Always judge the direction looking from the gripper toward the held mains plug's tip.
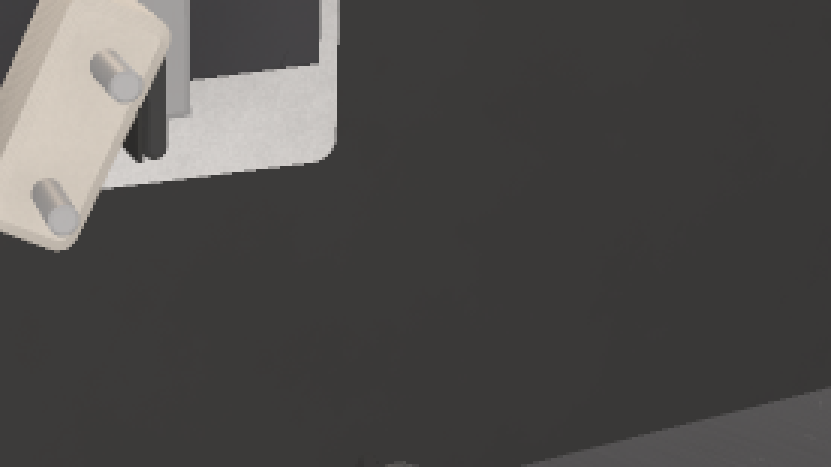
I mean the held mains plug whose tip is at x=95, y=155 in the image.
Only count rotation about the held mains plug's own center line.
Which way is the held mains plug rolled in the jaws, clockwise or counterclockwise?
Counterclockwise
